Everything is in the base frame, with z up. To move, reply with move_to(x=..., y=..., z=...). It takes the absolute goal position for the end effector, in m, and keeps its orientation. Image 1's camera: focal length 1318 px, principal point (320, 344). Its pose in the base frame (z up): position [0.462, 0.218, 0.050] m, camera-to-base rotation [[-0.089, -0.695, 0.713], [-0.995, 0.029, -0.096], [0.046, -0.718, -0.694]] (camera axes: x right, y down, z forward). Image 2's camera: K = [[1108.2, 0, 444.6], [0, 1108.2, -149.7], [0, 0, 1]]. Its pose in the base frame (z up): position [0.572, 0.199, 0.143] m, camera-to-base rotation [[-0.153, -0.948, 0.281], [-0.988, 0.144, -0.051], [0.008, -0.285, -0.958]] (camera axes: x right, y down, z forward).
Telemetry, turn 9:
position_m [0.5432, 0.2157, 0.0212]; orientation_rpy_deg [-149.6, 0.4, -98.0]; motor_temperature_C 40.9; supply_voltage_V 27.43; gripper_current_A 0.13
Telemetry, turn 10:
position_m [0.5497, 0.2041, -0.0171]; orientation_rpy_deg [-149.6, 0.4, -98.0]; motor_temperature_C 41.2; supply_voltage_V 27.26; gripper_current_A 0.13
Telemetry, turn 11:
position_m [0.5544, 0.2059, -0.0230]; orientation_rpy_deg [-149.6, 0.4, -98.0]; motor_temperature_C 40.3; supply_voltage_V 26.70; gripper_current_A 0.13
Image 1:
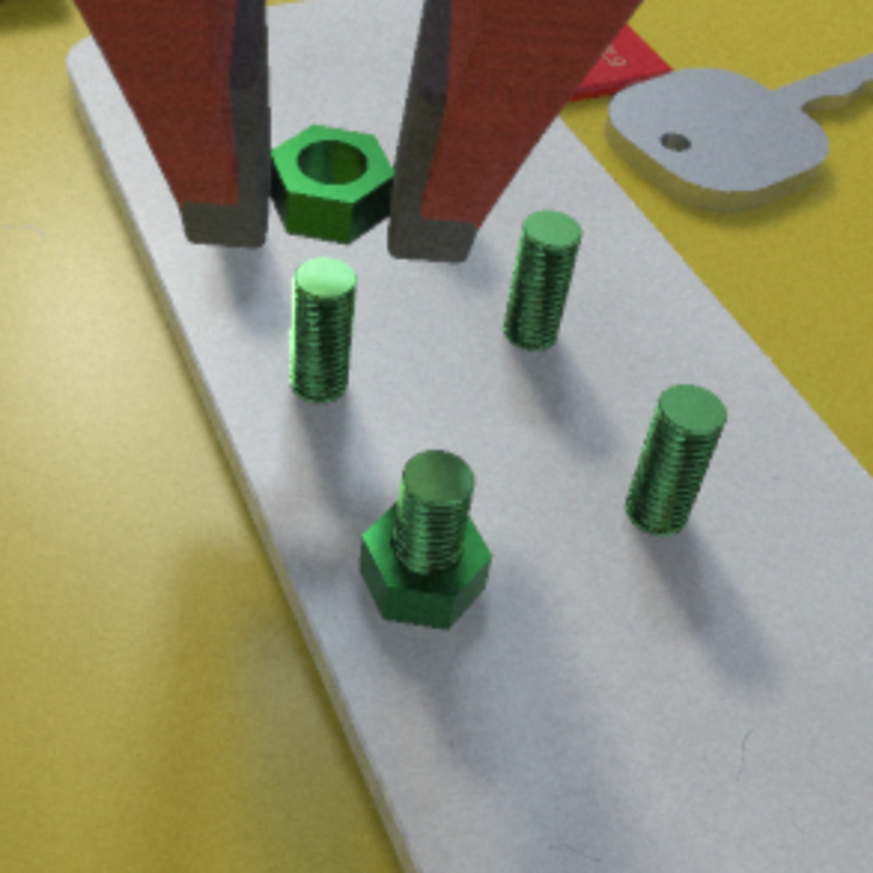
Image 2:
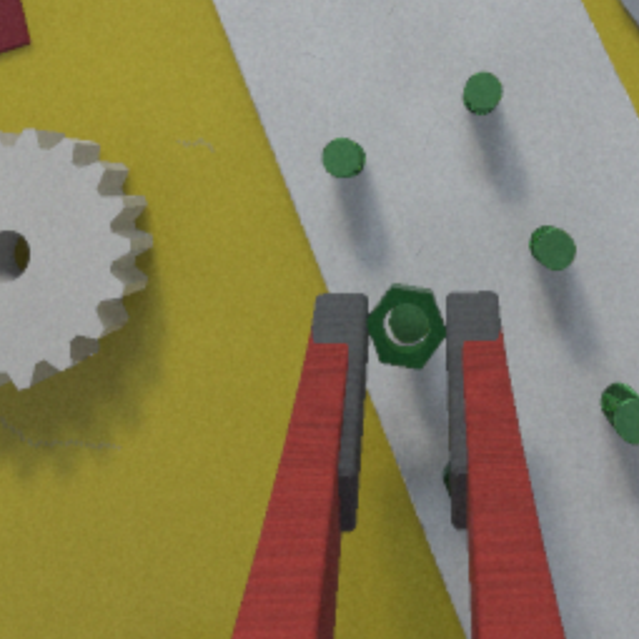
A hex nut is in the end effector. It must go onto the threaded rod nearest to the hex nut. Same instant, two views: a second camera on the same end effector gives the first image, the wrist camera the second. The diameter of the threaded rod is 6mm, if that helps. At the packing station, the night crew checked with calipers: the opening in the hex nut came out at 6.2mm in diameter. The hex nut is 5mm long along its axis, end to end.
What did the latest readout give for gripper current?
0.13 A

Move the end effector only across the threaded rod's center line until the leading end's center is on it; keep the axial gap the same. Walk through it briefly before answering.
Now at [0.5544, 0.2059, -0.0230]
Move by [-0.0008, 0.0000, 0.0000]
x: 0.5544 - 0.0008 = 0.5536
y: 0.2059 + 0.0000 = 0.2059
z: -0.0230 + 0.0000 = -0.0230
So: move_to(x=0.5536, y=0.2059, z=-0.0230)

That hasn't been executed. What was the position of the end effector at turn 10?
[0.5497, 0.2041, -0.0171]
